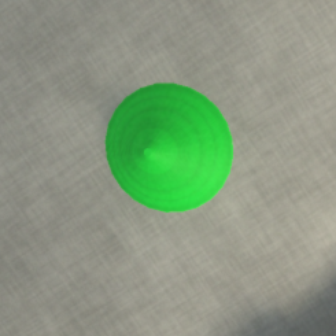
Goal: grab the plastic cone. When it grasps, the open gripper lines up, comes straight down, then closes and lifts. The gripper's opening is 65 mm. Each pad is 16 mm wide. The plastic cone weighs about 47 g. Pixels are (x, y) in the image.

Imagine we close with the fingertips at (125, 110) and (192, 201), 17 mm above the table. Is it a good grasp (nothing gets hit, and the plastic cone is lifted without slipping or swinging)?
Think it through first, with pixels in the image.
Way in: clear.
The fingers overlap it by 12 mm from their tips.
They meet a corner or a slope.
That's too steep for friction to hold.
Answer: No.
